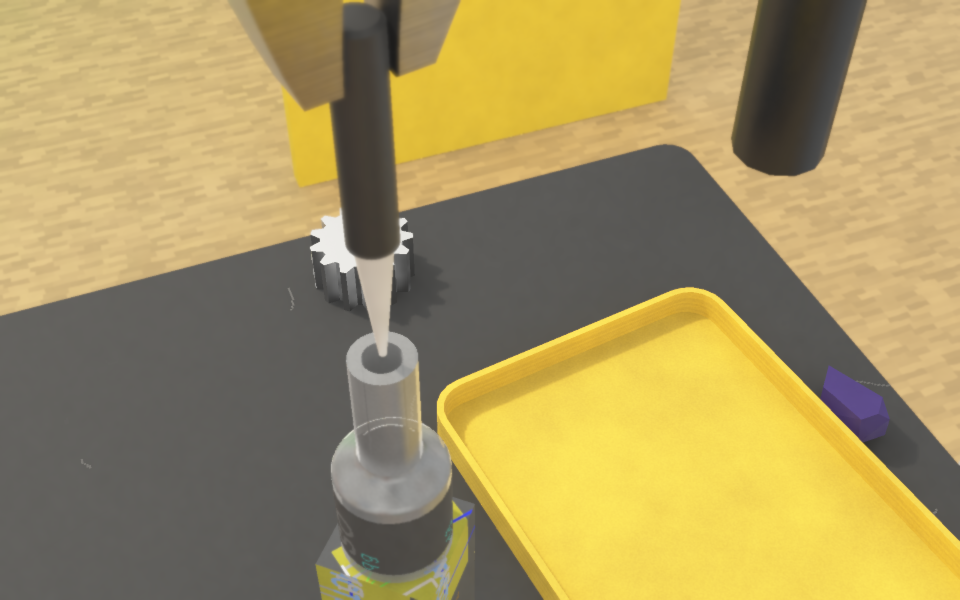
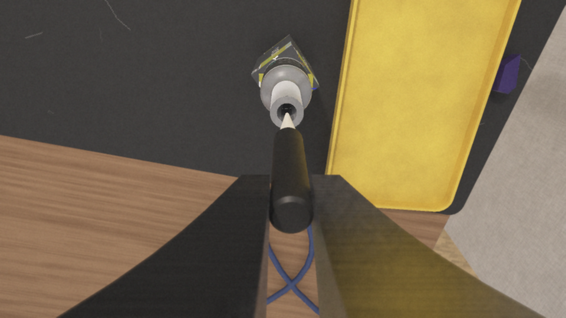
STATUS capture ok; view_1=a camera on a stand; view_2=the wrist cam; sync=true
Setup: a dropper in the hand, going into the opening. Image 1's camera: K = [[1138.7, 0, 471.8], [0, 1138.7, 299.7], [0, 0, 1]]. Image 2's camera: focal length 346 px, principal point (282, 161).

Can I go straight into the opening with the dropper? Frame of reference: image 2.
Yes. It's lined up and straight, so slide it straight in.
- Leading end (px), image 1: (382, 353)
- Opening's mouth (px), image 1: (382, 357)
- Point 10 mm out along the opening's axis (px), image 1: (379, 326)
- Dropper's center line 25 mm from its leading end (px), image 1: (375, 272)
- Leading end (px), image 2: (287, 114)
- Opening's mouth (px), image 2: (286, 113)
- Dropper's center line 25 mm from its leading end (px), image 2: (287, 133)
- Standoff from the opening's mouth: 1.5 mm
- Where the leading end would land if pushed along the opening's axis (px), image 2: (287, 113)
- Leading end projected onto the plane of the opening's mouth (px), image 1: (383, 358)

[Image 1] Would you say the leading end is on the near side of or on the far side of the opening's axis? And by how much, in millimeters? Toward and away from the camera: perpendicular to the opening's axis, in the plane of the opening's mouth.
0.2 mm to the near side
